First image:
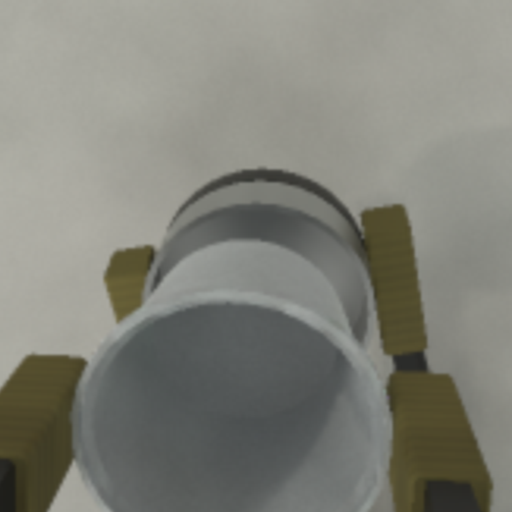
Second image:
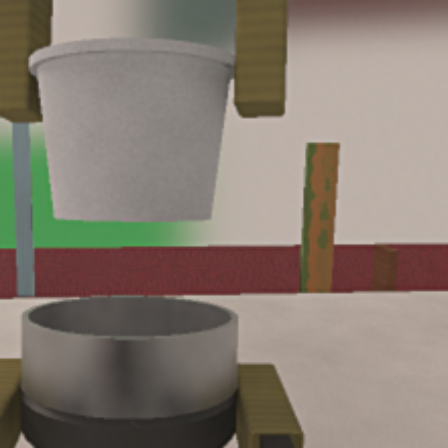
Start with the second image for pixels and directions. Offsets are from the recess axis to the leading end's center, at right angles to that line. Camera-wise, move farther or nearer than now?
Nearer
